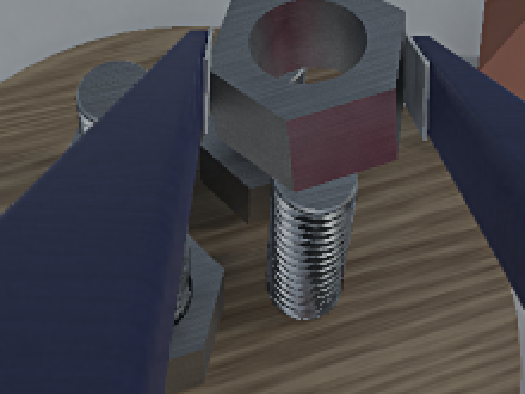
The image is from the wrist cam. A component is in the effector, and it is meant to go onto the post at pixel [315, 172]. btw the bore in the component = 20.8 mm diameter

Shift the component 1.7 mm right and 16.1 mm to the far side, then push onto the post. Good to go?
No. Swing the component's rear end 7.6° right and 4.6° to the near side, pivoting on its lower end. Then make that move, and slide it straight on.
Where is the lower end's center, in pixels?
(313, 108)
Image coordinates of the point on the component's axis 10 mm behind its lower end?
(310, 68)
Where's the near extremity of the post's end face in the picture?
(312, 209)
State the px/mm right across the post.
4.5
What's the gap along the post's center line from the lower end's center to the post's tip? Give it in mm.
42.9 mm
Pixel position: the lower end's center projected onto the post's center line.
(329, 42)
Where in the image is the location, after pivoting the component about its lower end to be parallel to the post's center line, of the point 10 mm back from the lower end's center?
(317, 72)
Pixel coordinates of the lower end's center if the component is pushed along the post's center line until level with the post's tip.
(300, 238)
